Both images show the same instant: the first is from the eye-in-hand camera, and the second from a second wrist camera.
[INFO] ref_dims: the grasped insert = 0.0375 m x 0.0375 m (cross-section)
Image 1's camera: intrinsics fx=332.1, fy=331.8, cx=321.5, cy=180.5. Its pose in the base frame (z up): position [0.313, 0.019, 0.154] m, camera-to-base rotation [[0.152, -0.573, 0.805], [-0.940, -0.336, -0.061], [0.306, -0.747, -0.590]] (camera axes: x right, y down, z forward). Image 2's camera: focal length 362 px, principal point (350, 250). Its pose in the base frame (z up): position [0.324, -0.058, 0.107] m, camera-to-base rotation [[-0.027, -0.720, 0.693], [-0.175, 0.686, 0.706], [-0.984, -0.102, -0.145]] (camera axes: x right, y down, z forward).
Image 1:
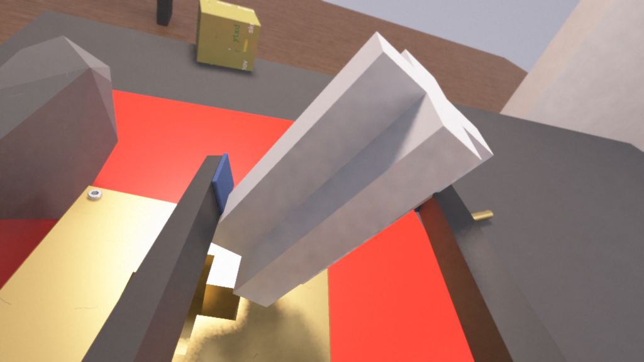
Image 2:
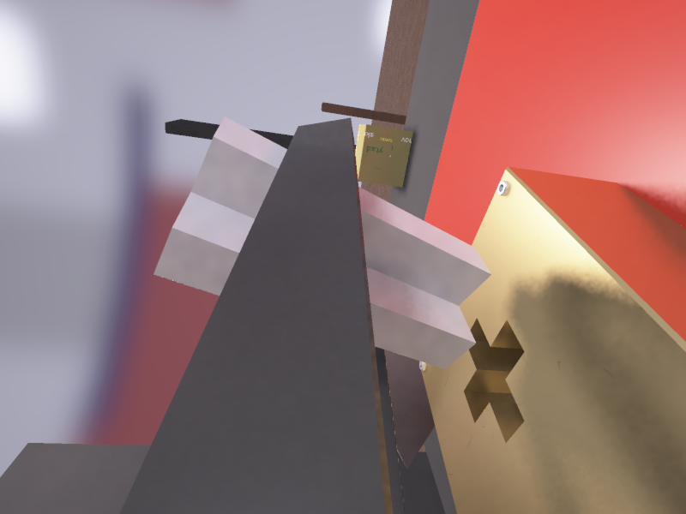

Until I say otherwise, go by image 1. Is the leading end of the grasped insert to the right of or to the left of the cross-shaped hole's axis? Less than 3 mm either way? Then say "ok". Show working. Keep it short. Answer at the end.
Tip at (259, 248), cross-shaped hole at (183, 295)
Gap along the axis ≈ 21.9 mm
Pushed straight in, it lands at (248, 285)
Its miss has a component of 60.9 px right
Scale that way ≈ 2.87 px/mm
Offset = 60.9 / 2.87 = 21.2 mm
=> Right
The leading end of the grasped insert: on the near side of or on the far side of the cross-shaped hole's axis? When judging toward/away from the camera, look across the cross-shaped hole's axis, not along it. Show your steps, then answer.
Image 1: tip at (259, 248), cross-shaped hole at (183, 295)
Image 2: tip at (438, 304), cross-shaped hole at (489, 374)
Let g be the gap along the axis, d the offset away from image 1's camera, and s the offset to the right in image 1
s ≈ 21.2 mm
In image 1 it looks 14.6 mm out along the axis: 0.51 g + 0.85 d - 0.14 s = 14.6
In image 2 it looks 13.1 mm out along the axis: 0.87 g + 0.31 d - 0.39 s = 13.1
Solving: g = 21.9 mm, d = 7.5 mm
=> Far side
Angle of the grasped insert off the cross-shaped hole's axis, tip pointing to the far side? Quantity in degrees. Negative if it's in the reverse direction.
4
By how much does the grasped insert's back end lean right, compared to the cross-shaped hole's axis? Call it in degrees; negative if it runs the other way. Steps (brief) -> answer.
Tip at (259, 248)
50 mm back along its center line: (365, 158)
If it were straight, that would be at (299, 122)
The difference has a component of 71.7 px right
At about 3.83 px/mm, that's 71.7 / 3.83 = 18.7 mm
Its back end leans asin(18.7 / 50) = 22° that way, so its tip points left
=> 22
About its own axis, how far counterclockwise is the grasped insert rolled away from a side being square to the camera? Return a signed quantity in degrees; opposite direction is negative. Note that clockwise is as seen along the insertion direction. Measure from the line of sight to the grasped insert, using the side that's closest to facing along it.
31
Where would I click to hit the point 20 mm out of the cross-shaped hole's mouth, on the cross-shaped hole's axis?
(187, 260)
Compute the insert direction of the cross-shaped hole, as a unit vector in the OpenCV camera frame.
[-0.31, 0.75, 0.59]
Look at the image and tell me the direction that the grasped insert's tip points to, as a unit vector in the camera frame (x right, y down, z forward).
[-0.64, 0.57, 0.51]
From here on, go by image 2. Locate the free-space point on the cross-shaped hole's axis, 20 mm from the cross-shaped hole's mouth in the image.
(430, 370)
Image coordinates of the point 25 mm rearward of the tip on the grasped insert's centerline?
(369, 275)
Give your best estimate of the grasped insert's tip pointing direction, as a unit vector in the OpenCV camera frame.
[0.84, 0.37, 0.39]
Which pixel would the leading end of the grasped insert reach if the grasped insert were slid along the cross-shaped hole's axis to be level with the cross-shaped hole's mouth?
(506, 309)
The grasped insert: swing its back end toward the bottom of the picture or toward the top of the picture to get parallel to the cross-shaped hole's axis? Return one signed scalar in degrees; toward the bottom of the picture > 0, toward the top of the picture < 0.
12
